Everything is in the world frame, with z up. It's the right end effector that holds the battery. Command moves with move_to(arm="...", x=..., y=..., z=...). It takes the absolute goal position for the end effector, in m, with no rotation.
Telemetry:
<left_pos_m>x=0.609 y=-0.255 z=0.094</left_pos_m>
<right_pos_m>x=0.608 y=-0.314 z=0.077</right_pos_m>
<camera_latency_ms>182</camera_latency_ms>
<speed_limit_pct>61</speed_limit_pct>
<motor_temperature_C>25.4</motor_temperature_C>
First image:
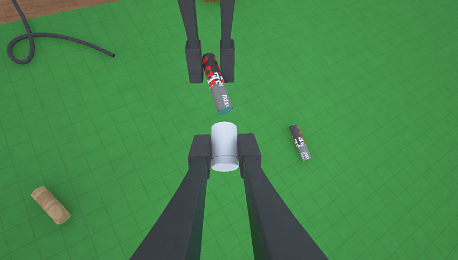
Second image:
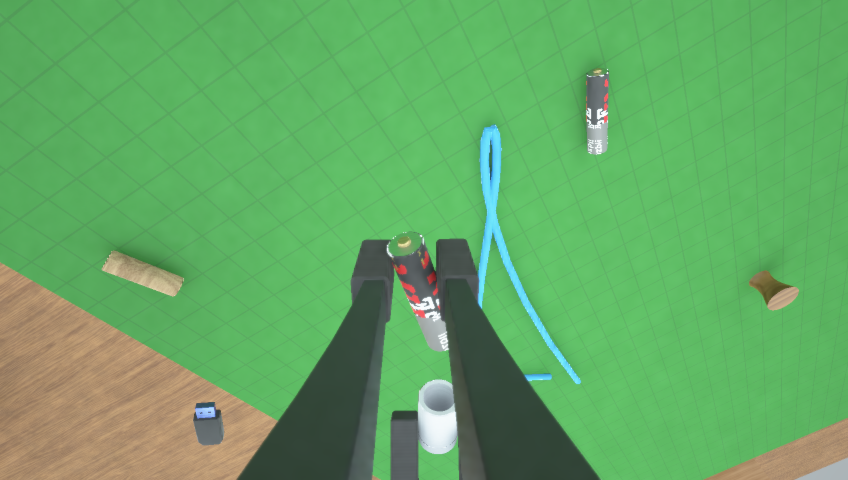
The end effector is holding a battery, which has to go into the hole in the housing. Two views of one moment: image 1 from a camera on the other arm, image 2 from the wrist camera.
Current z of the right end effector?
0.077
